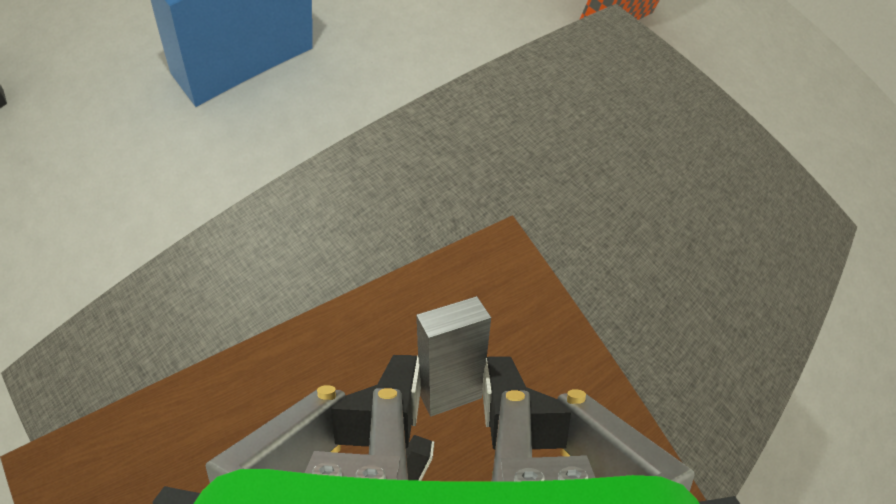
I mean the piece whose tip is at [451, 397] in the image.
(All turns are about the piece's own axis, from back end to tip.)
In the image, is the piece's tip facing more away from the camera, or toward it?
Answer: Away
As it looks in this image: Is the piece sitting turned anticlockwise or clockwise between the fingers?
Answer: Anticlockwise
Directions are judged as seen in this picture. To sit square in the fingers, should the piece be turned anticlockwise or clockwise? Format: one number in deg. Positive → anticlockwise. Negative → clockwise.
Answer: -25
